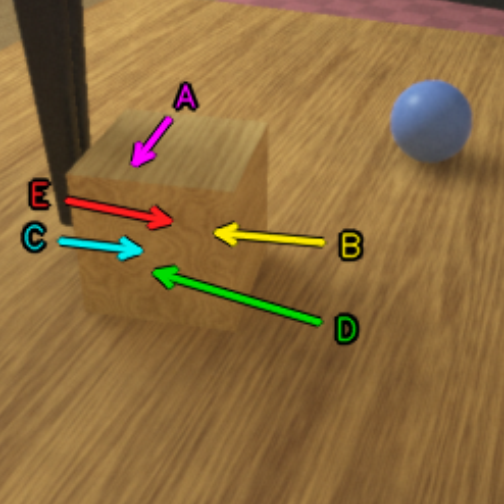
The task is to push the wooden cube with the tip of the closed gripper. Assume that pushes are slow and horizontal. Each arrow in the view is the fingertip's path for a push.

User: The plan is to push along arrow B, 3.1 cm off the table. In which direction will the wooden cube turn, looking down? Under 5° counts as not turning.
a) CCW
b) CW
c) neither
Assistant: b

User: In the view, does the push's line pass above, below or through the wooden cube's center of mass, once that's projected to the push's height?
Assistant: Below it

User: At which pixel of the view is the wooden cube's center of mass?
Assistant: [178, 215]
